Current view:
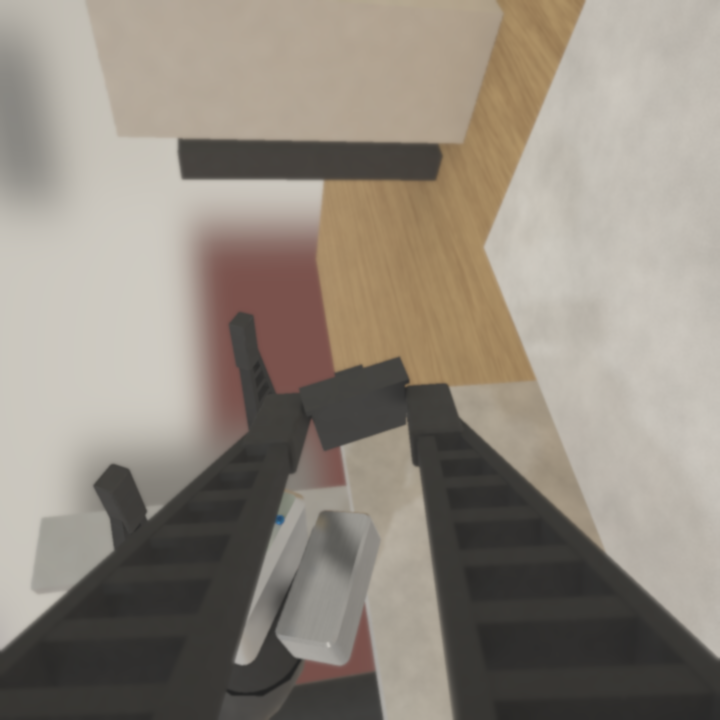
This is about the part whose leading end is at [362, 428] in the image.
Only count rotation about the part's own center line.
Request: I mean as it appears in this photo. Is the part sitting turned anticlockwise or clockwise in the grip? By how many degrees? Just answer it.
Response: 16° anticlockwise

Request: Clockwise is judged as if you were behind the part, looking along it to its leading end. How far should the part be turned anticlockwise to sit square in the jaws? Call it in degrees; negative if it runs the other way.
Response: -16
